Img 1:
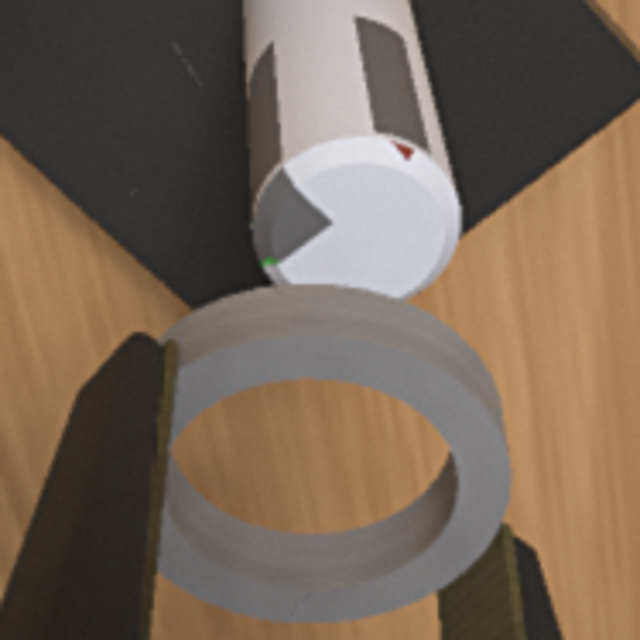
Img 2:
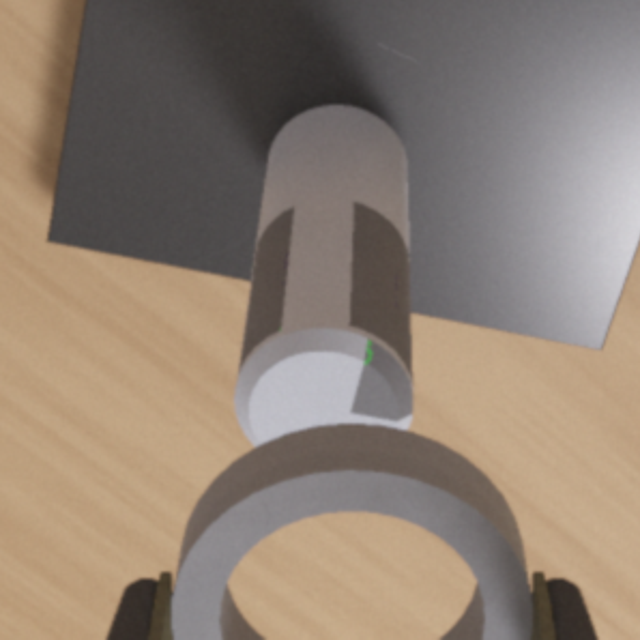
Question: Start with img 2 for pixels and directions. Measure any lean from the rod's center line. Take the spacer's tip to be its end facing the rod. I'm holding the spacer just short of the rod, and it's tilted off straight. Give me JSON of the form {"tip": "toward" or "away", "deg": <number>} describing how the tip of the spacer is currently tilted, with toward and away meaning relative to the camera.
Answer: {"tip": "away", "deg": 3.7}
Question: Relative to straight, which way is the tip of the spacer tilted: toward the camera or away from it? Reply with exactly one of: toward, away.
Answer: away
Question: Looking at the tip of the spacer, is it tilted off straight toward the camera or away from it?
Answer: Away
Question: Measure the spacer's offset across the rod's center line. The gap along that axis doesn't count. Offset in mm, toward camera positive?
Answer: 6 mm
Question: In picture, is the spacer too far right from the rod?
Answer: Yes
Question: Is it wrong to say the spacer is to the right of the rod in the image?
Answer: No
